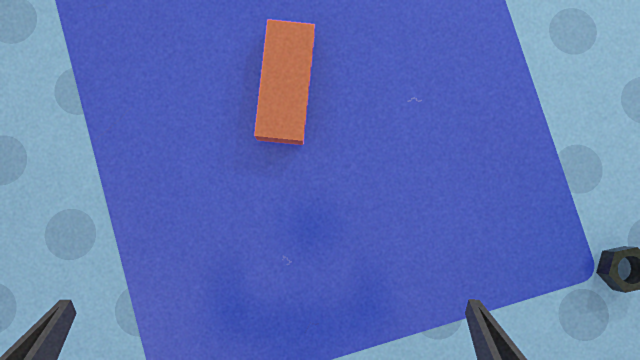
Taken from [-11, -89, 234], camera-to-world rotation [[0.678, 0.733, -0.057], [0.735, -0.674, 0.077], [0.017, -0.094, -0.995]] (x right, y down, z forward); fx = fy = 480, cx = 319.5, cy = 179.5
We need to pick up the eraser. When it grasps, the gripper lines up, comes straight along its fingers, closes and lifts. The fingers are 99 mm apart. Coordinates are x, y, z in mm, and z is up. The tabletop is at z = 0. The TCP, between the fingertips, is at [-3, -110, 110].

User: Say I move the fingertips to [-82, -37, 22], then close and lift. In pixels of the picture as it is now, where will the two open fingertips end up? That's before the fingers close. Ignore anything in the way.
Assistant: [180, 32] and [397, 34]

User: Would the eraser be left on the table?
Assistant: Yes.

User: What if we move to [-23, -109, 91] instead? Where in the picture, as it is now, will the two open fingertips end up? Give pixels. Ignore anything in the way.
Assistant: [62, 243] and [400, 243]
